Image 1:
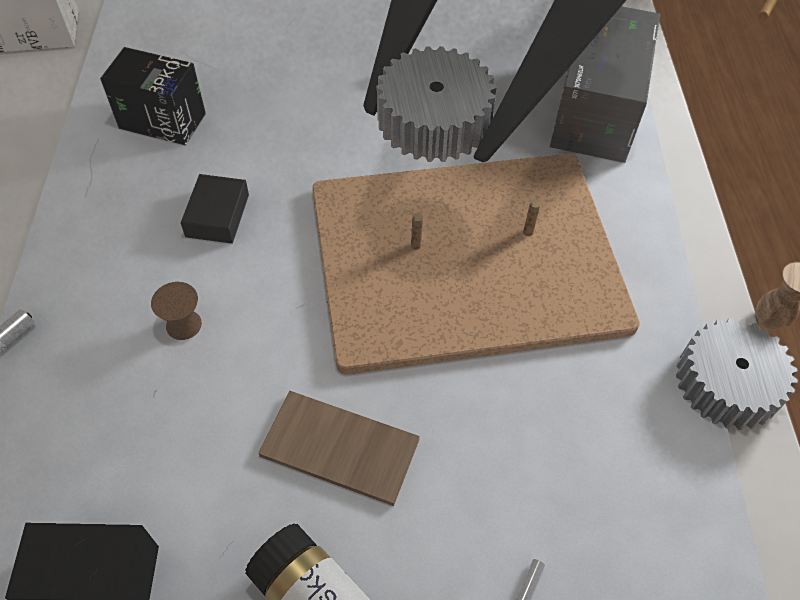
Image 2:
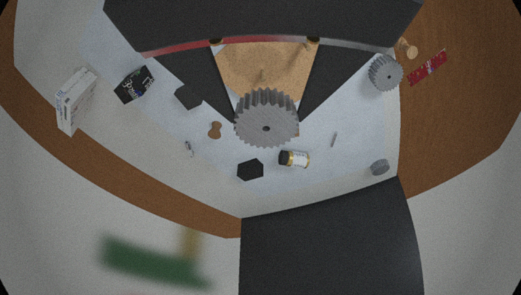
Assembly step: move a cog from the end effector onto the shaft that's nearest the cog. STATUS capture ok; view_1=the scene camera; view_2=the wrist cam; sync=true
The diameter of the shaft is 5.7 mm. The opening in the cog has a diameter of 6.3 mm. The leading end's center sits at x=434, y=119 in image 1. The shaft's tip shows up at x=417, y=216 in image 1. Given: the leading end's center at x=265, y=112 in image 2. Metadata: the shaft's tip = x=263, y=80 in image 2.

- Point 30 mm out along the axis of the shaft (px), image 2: x=263, y=94
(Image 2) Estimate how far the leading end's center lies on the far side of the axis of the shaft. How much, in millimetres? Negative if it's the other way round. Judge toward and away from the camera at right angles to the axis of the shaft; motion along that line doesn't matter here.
-6
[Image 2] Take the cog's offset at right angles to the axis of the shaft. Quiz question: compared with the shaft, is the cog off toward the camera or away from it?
Toward it
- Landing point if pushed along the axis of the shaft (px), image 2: x=265, y=75
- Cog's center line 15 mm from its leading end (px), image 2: x=266, y=124
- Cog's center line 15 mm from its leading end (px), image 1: x=436, y=94
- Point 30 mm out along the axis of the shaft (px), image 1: x=420, y=177
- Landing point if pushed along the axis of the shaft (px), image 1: x=427, y=211
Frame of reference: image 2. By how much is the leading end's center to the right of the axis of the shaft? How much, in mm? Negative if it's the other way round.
+3
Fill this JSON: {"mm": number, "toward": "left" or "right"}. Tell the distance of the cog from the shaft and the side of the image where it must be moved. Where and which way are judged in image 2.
{"mm": 3, "toward": "left"}
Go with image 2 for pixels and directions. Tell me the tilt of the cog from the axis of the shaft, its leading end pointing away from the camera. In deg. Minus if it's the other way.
-1
